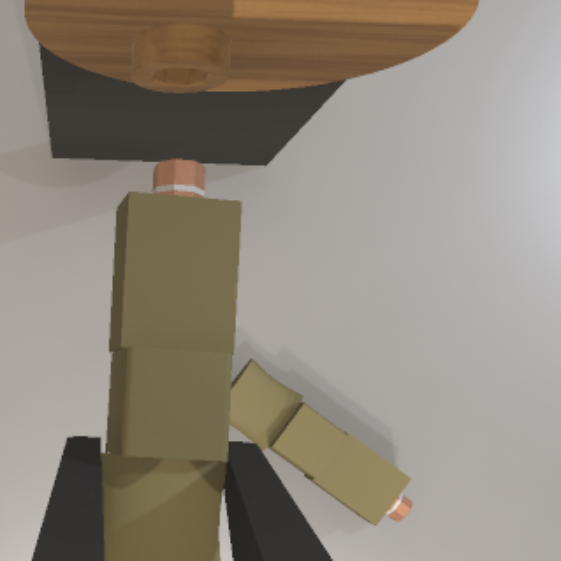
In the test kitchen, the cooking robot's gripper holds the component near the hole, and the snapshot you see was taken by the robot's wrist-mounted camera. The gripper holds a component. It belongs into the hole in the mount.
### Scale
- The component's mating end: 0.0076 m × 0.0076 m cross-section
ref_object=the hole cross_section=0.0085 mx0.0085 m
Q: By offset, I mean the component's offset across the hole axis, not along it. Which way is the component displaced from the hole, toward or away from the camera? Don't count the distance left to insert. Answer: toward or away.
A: toward
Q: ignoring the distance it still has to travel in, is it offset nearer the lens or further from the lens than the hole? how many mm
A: nearer the lens, 4 mm
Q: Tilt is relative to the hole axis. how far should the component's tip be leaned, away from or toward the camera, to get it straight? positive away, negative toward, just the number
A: -4°
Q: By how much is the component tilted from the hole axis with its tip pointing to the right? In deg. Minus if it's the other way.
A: 1
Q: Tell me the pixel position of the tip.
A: (179, 166)
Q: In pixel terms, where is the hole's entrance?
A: (179, 77)
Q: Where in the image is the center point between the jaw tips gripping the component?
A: (160, 447)
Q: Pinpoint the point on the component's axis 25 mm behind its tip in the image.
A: (171, 325)
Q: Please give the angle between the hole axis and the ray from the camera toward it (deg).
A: 72°
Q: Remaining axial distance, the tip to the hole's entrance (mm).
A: 15 mm
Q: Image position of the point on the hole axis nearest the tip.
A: (175, 172)
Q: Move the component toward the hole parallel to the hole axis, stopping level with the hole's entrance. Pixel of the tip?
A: (183, 68)
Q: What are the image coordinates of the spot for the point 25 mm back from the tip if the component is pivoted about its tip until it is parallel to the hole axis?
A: (172, 326)
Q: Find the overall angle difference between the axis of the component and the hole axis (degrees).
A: 4°
